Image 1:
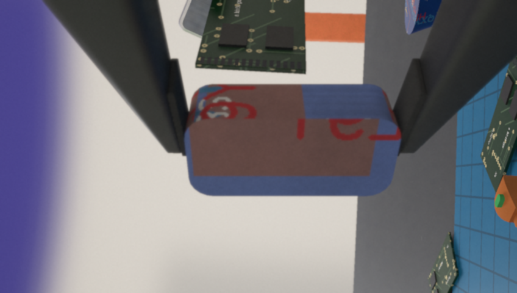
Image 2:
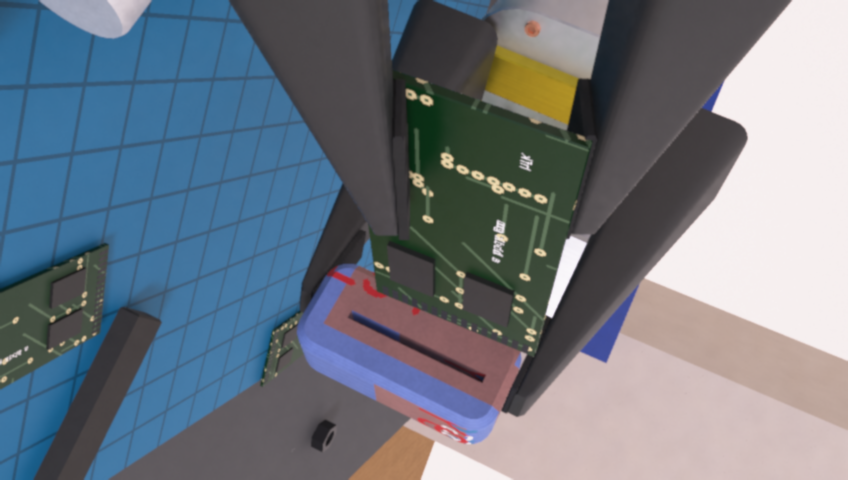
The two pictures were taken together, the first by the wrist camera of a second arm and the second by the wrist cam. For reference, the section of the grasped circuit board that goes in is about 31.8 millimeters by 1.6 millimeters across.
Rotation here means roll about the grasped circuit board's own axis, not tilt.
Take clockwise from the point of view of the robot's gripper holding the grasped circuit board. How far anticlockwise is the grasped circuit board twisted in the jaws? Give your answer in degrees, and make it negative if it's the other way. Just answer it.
-25

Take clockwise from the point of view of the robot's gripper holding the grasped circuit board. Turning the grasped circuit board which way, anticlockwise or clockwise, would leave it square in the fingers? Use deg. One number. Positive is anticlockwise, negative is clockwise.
25

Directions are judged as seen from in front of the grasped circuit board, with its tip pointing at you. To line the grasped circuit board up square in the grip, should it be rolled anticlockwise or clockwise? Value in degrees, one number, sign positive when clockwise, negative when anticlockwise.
25

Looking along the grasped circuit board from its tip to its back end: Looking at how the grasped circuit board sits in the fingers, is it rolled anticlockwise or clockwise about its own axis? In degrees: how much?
25 degrees anticlockwise
